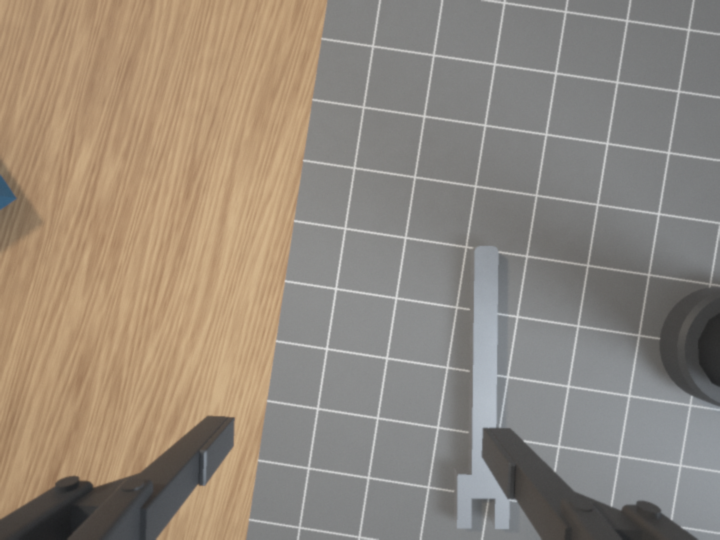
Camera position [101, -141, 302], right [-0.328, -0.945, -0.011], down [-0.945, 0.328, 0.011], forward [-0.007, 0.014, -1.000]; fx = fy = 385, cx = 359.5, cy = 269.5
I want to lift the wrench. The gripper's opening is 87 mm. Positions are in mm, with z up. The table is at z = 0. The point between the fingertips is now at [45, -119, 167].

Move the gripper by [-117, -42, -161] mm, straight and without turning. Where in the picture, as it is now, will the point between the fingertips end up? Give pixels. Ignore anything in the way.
[462, 469]

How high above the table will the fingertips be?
6 mm

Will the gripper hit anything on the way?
No

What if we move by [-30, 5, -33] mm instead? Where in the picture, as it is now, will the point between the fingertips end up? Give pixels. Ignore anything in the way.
[370, 472]

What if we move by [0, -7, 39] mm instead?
[382, 496]

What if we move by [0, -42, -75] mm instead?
[432, 350]

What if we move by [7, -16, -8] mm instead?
[392, 396]
